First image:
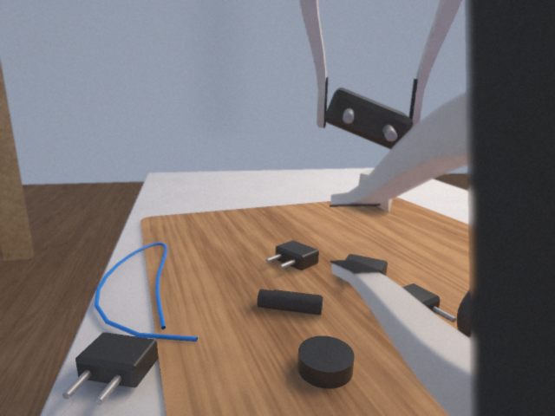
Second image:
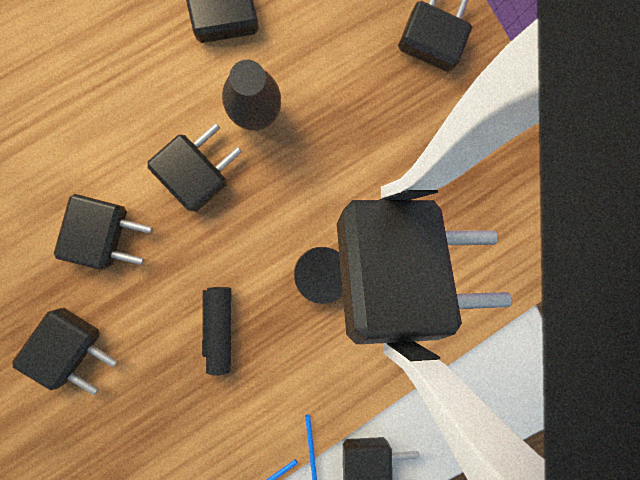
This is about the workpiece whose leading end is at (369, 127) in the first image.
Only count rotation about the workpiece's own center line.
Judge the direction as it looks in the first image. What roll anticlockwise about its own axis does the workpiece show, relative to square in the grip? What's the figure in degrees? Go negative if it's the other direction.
-20
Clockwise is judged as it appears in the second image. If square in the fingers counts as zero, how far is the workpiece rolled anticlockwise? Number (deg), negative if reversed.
20
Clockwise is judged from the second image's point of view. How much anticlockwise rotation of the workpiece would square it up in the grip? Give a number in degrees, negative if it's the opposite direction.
-20
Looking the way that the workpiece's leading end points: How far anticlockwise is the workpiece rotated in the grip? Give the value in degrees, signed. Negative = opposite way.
20
